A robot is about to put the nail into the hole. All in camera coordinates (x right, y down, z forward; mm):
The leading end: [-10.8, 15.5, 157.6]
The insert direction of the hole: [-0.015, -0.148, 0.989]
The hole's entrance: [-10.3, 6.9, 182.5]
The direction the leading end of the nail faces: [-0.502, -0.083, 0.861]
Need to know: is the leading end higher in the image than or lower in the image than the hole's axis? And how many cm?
0.48 cm lower

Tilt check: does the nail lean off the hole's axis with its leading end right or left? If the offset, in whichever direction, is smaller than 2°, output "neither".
left

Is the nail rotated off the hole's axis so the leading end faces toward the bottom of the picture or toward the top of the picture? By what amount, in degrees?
3° down

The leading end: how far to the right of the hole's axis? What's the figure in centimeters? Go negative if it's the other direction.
-0.10
